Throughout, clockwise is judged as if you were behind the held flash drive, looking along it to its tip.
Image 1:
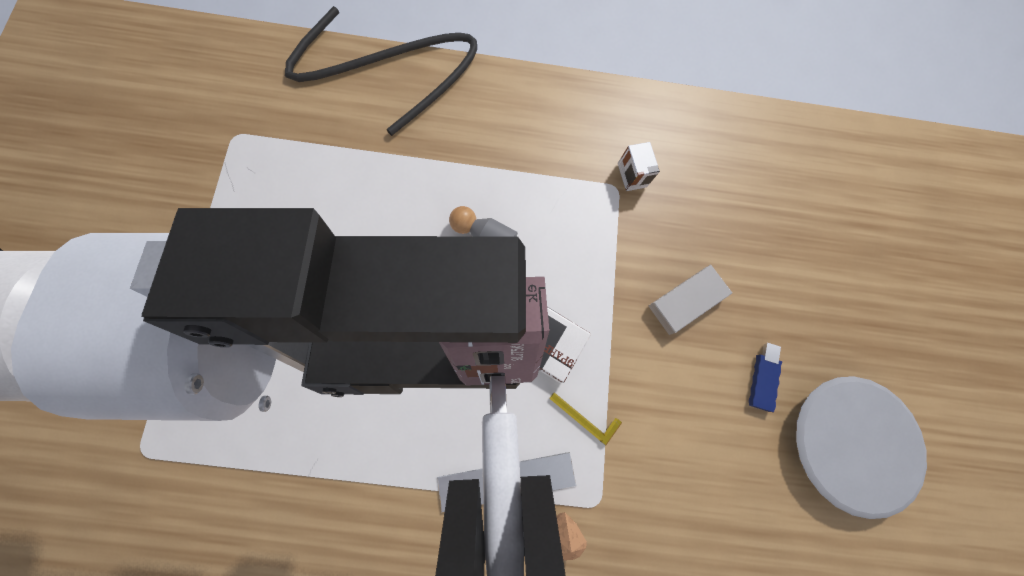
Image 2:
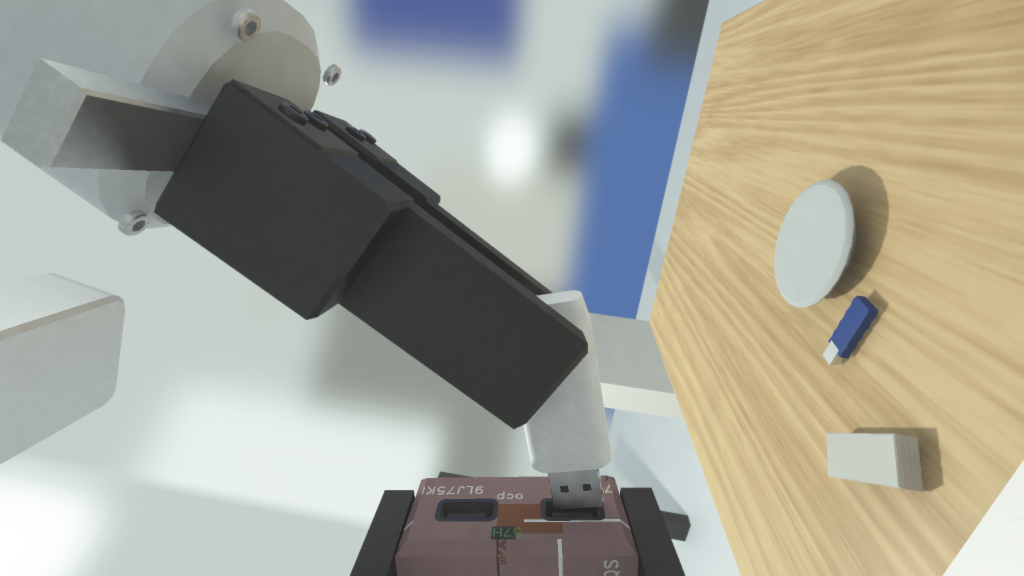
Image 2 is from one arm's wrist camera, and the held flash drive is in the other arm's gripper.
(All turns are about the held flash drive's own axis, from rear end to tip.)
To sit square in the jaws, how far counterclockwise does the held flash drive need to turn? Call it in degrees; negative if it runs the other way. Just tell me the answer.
+6
